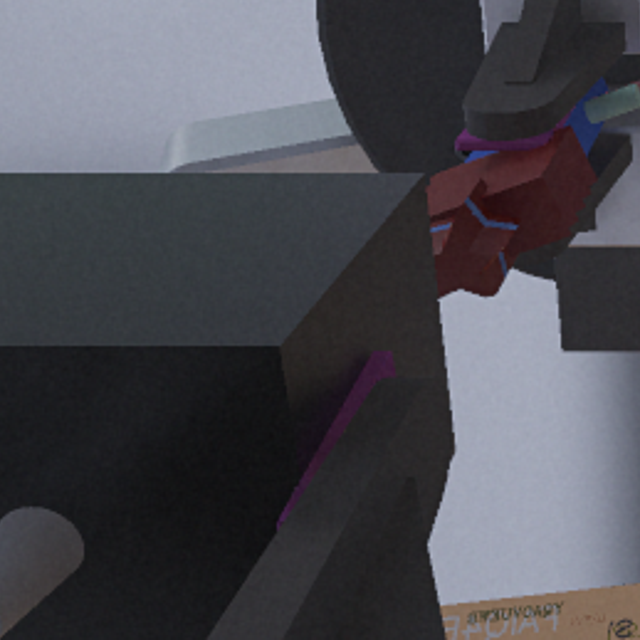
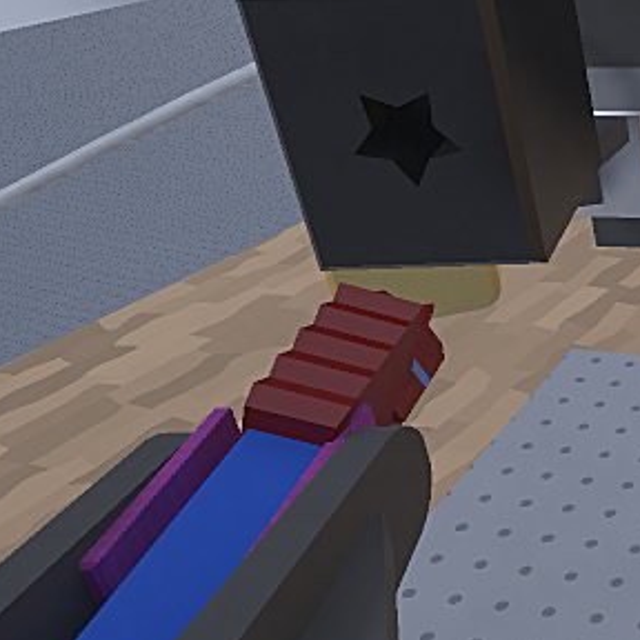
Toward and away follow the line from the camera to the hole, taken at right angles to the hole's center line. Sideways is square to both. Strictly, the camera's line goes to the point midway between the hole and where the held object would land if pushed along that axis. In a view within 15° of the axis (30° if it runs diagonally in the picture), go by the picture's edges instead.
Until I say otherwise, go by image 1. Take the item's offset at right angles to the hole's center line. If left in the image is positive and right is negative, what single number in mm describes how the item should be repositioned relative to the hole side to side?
+11.0 mm
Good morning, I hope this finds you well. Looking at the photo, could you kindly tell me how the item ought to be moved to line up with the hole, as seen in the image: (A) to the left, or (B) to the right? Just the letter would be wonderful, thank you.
A
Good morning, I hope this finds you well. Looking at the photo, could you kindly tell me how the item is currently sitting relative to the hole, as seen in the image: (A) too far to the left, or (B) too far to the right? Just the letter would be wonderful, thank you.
B
